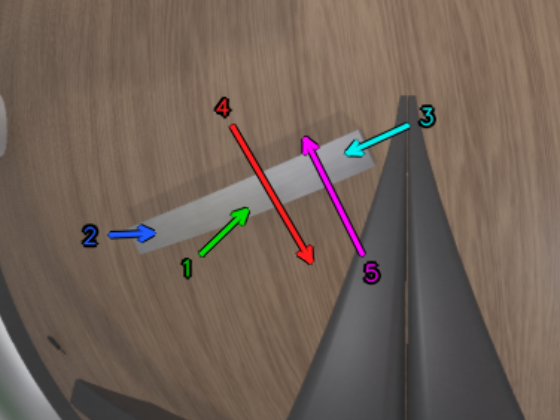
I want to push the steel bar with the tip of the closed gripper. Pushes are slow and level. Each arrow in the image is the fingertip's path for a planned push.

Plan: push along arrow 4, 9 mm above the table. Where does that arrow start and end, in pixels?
From (232, 126) to (310, 260)

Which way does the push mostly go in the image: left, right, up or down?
down

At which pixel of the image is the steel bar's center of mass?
(228, 205)

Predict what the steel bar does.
It slides, and turns clockwise by about 35° (seen from above).
